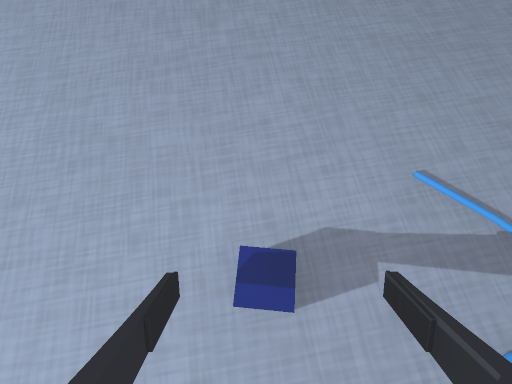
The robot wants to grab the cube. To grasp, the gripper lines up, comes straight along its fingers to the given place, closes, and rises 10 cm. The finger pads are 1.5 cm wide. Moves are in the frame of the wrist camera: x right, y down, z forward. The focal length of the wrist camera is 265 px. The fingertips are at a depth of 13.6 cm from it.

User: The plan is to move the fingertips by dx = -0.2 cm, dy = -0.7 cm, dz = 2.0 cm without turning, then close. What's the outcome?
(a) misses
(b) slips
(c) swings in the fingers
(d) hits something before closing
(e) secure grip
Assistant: b

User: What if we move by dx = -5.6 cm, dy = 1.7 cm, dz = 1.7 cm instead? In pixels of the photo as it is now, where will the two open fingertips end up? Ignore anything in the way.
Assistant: (91, 302) and (272, 302)

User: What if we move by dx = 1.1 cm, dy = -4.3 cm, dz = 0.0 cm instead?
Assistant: (200, 201) and (405, 200)

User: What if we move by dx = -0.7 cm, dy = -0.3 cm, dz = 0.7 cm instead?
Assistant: (170, 274) and (364, 273)

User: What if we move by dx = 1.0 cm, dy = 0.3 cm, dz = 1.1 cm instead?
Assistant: (202, 282) and (392, 282)

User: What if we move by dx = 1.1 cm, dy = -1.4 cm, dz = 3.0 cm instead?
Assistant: (210, 245) and (377, 244)

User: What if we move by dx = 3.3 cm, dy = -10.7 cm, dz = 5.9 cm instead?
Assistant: (246, 112) and (389, 109)

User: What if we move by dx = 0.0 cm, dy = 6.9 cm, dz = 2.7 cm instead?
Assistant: (191, 381) and (362, 382)

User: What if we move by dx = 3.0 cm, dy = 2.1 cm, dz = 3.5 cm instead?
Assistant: (240, 297) and (403, 296)
